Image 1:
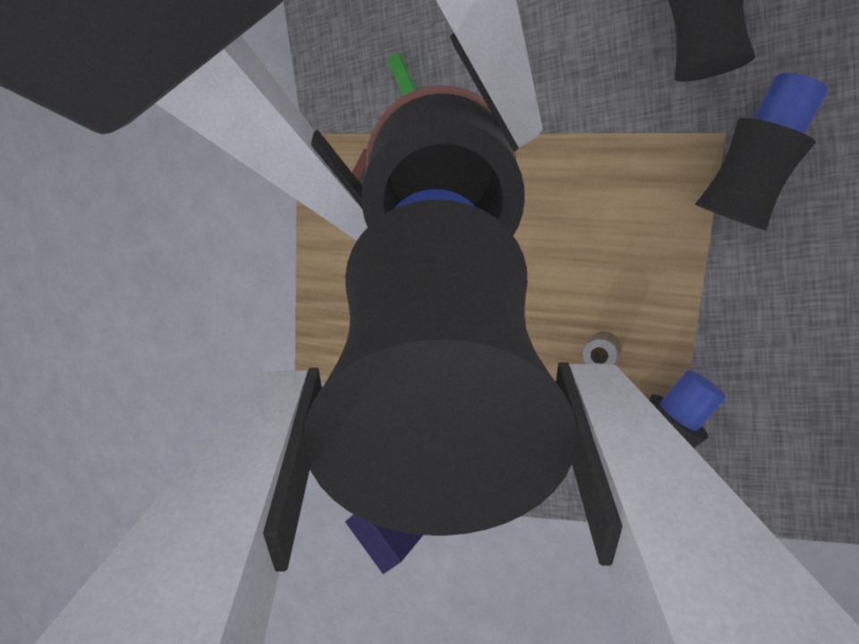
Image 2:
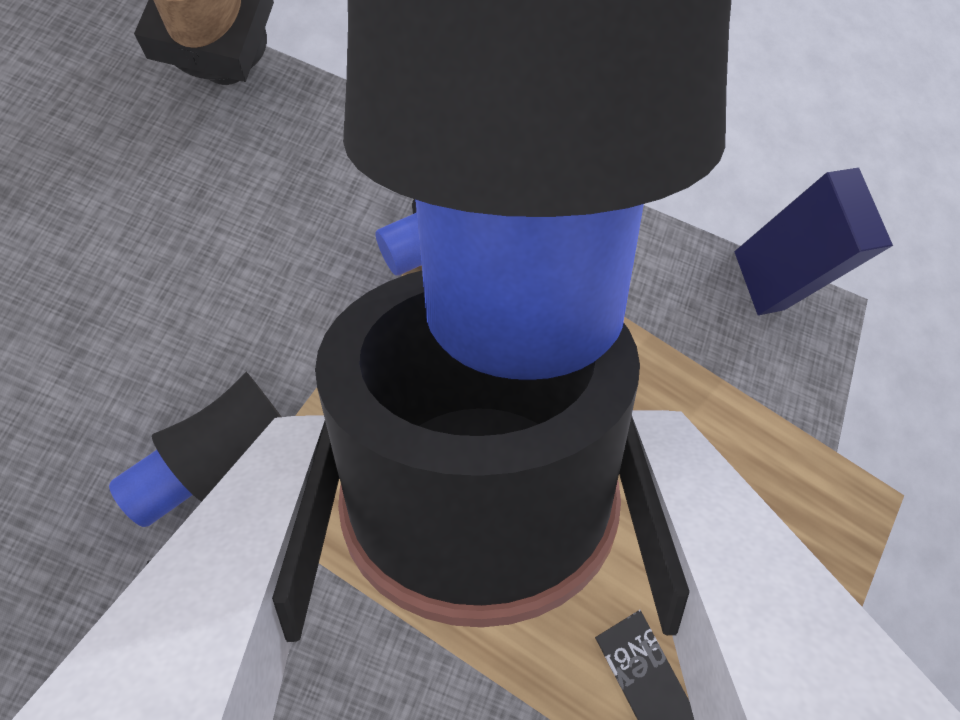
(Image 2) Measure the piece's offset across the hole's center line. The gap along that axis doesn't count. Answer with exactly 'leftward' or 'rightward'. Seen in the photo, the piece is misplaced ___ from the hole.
rightward
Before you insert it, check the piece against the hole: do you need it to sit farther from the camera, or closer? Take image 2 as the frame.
Closer
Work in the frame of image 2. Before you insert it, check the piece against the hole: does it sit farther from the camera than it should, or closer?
Farther
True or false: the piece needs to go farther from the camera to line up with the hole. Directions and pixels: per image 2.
False
